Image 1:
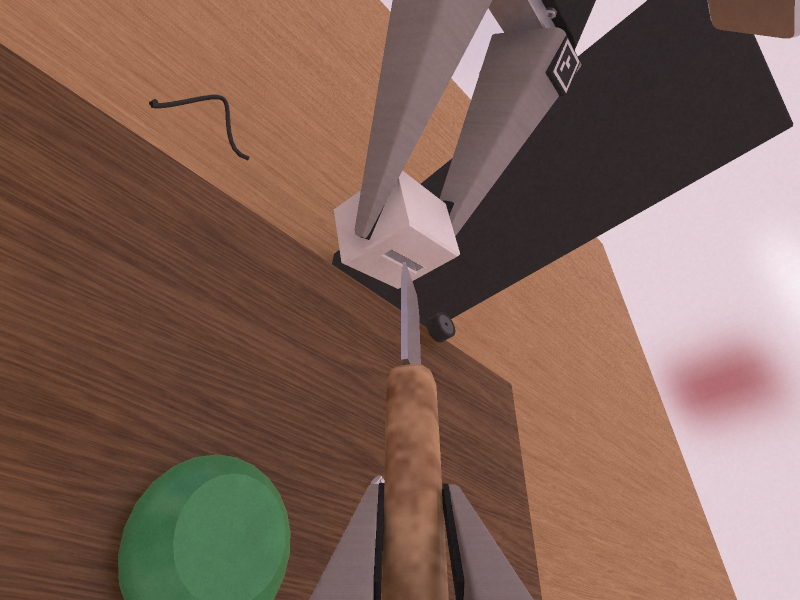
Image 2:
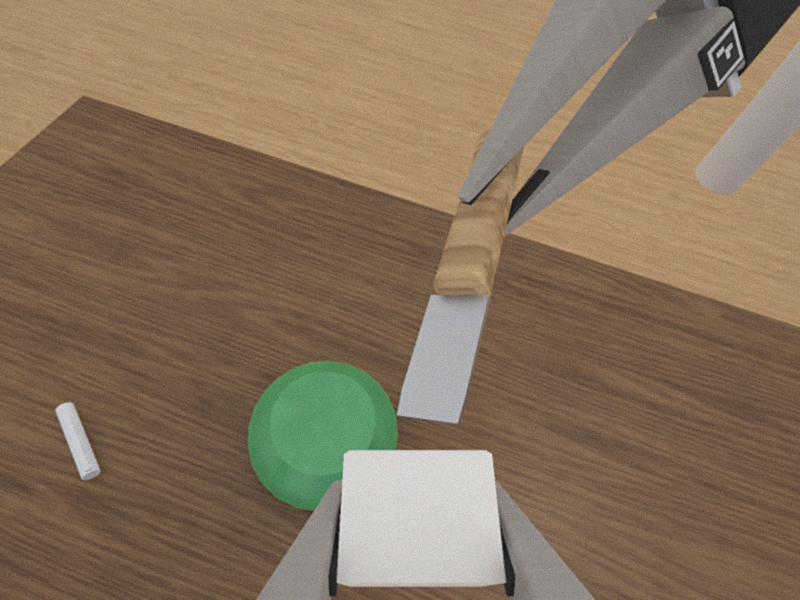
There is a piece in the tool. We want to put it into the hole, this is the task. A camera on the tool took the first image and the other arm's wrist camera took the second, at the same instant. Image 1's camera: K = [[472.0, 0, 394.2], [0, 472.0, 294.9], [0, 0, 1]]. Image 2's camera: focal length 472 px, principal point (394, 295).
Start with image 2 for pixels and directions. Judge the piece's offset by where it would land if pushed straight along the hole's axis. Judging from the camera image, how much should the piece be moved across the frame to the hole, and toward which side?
5 mm toward the left
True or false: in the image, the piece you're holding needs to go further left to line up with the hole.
True
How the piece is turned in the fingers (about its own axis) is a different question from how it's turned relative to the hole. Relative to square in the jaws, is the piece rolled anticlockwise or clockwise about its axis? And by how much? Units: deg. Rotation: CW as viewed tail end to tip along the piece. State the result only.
Anticlockwise, 15.1 deg
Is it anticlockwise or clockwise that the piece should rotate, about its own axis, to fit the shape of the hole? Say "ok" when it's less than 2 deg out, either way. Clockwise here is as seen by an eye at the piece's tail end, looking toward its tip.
Anticlockwise
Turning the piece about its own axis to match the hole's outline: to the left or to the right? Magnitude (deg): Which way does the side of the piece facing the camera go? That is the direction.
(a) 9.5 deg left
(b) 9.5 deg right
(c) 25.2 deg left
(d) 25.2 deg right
d
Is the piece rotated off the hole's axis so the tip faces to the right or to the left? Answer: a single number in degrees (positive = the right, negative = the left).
-16.7
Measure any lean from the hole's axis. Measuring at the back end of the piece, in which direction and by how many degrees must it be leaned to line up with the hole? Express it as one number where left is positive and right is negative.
+16.7°
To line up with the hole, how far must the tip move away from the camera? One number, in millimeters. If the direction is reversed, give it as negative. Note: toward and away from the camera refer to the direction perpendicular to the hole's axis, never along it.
3
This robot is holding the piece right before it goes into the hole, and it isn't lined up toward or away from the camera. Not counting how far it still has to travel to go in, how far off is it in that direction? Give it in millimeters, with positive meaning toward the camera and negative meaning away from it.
+3 mm
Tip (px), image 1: (410, 279)
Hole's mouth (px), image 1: (404, 262)
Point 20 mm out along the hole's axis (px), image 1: (414, 307)
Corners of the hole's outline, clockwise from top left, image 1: (383, 255), (391, 250), (424, 268), (416, 272)
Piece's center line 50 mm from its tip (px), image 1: (412, 400)
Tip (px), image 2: (426, 419)
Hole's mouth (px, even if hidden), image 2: (408, 466)
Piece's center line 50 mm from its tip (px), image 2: (465, 275)
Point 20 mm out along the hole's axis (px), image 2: (407, 394)
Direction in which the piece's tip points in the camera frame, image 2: [-0.29, 0.81, -0.51]
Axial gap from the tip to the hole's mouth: 11 mm
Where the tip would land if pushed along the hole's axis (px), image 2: (428, 462)
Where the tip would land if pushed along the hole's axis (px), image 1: (404, 253)
